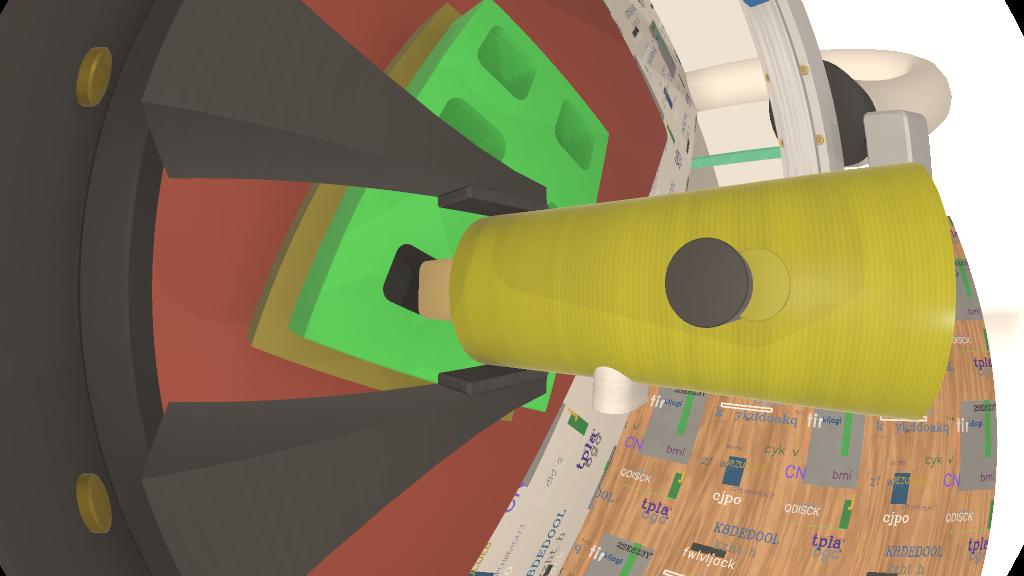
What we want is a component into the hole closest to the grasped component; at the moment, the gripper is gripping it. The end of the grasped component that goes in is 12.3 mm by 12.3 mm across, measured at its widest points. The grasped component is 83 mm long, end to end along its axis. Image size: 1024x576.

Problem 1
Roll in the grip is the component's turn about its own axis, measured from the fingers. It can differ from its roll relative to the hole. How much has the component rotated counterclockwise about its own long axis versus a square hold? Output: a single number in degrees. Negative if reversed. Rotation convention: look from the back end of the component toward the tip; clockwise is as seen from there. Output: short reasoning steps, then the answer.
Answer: Across its tip, its midline runs from x=440, y=316 to x=442, y=263
Square in the fingers, that would run from x=441, y=316 to x=441, y=263
So it's rolled about 2° clockwise
=> -2
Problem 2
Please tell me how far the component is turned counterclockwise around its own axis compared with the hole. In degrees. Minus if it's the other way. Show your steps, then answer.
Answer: Across its tip, its midline runs from x=440, y=316 to x=442, y=263
Matched to the hole, that would run from x=432, y=314 to x=449, y=266
So it's rolled about 21° counterclockwise
=> +21
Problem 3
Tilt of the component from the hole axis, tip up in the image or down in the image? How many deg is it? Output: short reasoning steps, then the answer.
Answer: Tip at x=441, y=290
50 mm back along its center line: x=669, y=290
If it were straight, that would be at x=669, y=290
The difference has a component of 0.0 px down in the image
At about 7.82 px/mm, that's 0.0 / 7.82 = 0.0 mm
Its back end leans asin(0.0 / 50) = 0° that way
=> 0 deg
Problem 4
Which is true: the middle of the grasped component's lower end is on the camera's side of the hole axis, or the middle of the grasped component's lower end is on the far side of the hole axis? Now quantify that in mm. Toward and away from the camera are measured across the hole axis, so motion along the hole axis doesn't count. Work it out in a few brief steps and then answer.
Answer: Tip at x=441, y=290, hole at x=415, y=279
Gap along the axis ≈ 6.7 mm
Pushed straight in, it lands at x=425, y=290
Its miss has a component of 10.2 px away from the camera
Scale that way ≈ 3.65 px/mm
Offset = 10.2 / 3.65 = 2.8 mm
=> Far side, 2.8 mm
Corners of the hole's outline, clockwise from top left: x=401, y=239, x=447, y=265, x=428, y=318, x=379, y=296
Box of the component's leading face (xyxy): [418, 261, 462, 317]
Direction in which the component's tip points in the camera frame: [-0.70, 0.00, 0.71]
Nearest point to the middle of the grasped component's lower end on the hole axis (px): x=430, y=279
